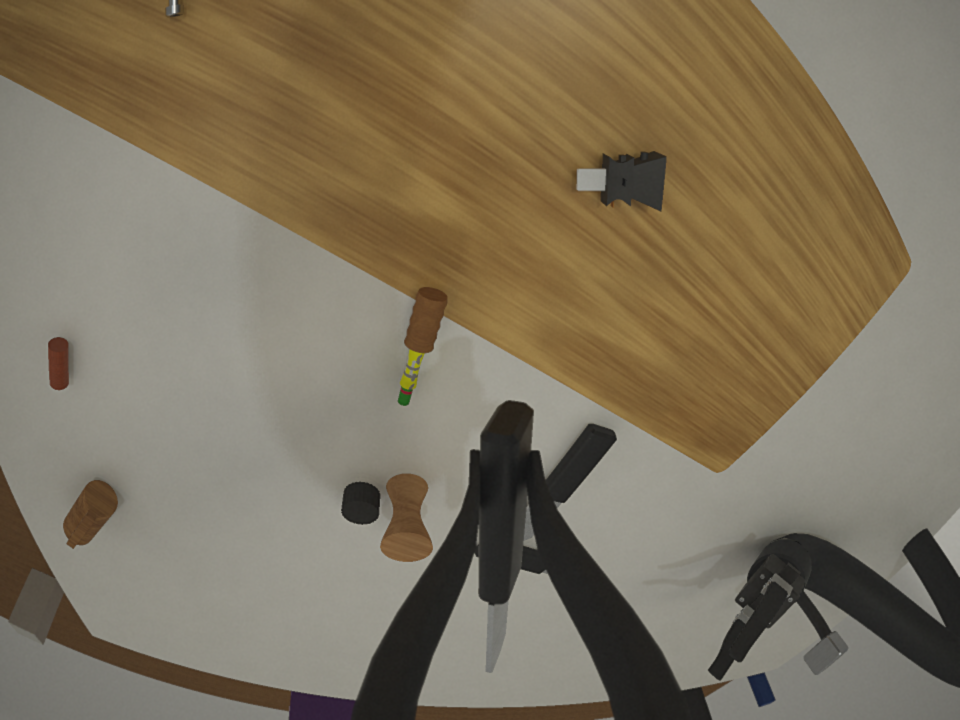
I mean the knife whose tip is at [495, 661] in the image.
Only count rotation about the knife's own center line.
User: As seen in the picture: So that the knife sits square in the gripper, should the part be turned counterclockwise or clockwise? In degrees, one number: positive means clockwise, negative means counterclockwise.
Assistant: -18.4
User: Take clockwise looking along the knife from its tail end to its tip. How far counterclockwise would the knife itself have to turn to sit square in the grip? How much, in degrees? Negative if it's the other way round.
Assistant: 18.4
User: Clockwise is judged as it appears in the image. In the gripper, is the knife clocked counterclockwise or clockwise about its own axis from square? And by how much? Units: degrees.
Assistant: clockwise, 18.4 deg
